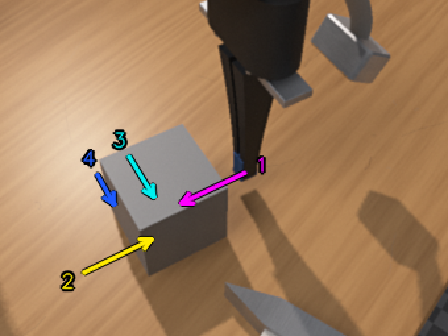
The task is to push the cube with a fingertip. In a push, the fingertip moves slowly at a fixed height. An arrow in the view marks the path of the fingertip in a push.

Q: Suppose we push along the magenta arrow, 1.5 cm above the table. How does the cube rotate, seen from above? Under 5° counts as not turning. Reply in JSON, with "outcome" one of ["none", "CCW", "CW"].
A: {"outcome": "none"}
